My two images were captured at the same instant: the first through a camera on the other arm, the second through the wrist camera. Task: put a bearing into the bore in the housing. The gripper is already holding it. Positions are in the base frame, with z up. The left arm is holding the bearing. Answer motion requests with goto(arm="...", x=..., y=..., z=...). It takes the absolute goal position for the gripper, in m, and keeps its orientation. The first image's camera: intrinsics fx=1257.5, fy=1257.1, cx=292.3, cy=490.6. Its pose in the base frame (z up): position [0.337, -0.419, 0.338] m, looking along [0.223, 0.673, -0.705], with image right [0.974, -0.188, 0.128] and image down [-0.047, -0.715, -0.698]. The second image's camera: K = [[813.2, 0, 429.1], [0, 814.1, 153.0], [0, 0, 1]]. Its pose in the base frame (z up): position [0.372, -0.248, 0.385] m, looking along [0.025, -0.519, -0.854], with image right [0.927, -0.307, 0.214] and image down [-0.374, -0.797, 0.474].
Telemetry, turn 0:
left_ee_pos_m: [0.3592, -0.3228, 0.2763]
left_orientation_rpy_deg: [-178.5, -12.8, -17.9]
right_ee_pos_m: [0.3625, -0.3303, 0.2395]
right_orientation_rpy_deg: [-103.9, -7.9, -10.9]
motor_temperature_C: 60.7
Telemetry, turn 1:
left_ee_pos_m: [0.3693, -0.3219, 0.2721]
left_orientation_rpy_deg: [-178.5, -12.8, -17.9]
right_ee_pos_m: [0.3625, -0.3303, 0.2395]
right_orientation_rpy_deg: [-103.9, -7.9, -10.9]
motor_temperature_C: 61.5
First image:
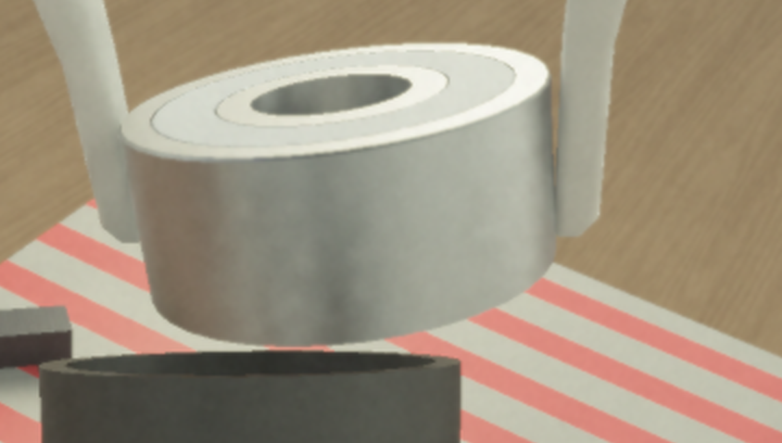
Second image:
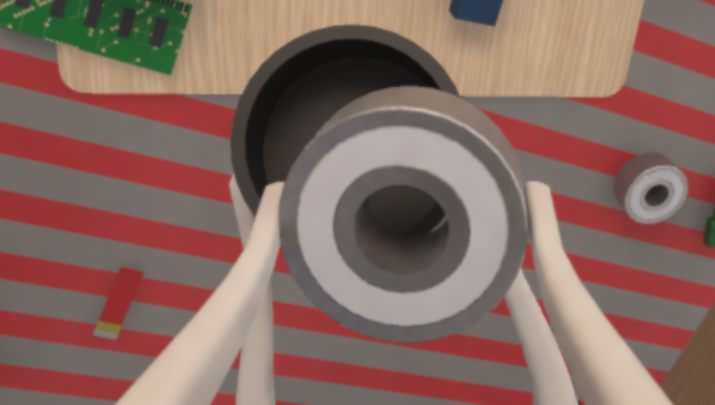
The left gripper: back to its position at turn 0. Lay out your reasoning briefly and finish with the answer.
Now at [0.3693, -0.3219, 0.2721]
Move by [-0.0101, -0.0009, 0.0042]
x: 0.3693 - 0.0101 = 0.3592
y: -0.3219 - 0.0009 = -0.3228
z: 0.2721 + 0.0042 = 0.2763
=> goto(arm="left", x=0.3592, y=-0.3228, z=0.2763)
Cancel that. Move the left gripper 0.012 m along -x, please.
goto(arm="left", x=0.3573, y=-0.3219, z=0.2721)
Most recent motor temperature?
61.5 C
